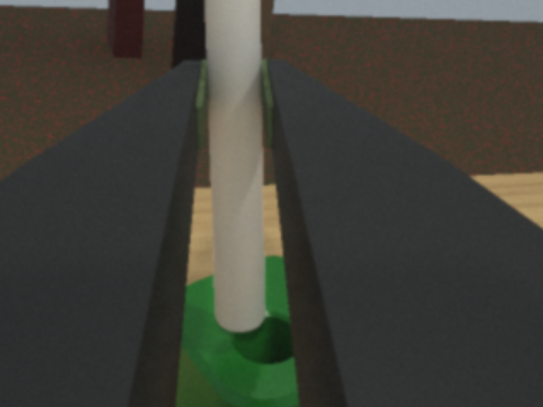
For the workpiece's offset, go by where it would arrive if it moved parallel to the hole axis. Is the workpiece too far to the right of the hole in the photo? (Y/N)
N
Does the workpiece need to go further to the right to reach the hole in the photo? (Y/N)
Y
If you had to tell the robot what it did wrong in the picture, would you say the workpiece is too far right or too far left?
I'd say it's too far left.
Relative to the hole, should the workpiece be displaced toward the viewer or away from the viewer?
Away from the viewer
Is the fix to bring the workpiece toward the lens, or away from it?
Away from the lens, 2 mm.
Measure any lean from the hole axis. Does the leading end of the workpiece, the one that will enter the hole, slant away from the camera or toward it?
toward
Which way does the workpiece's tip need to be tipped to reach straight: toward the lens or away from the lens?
Away from the lens, by 8°.
